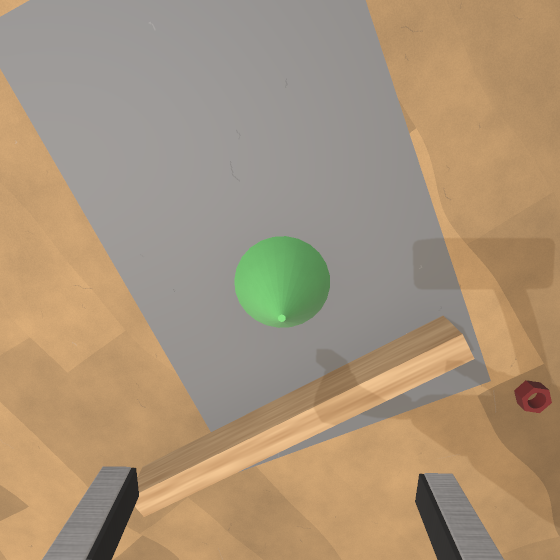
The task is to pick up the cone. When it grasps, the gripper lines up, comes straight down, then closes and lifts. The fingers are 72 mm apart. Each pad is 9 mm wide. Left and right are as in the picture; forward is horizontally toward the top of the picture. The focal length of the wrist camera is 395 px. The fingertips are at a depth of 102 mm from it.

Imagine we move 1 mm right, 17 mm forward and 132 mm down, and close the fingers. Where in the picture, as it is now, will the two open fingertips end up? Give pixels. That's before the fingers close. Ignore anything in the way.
[219, 276] and [346, 278]

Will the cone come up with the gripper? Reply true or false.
false

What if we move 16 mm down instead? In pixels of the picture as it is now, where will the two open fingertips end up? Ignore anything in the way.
[156, 440] and [399, 445]

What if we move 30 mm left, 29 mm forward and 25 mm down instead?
[56, 335] and [297, 340]
